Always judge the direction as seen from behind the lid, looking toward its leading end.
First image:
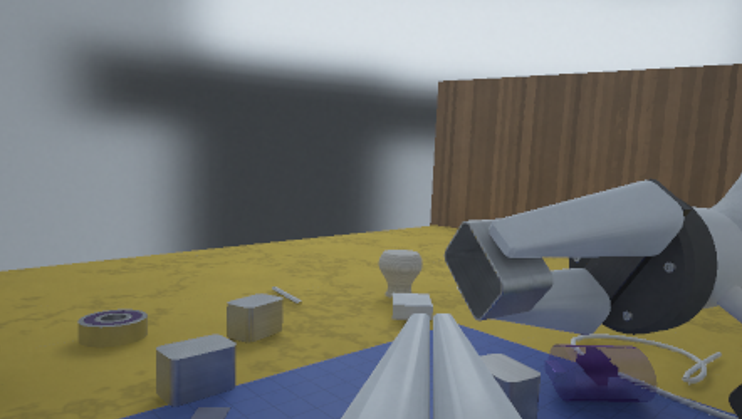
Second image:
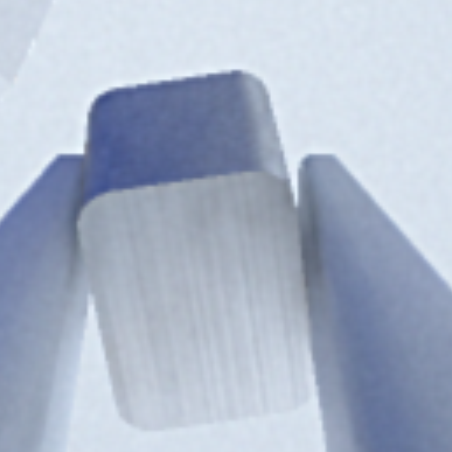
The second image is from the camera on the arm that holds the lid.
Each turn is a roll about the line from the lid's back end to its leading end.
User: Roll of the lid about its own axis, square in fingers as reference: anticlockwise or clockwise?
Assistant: Anticlockwise
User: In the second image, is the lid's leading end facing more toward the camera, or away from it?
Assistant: Away
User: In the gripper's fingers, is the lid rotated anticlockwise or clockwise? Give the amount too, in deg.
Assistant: Anticlockwise, 8°
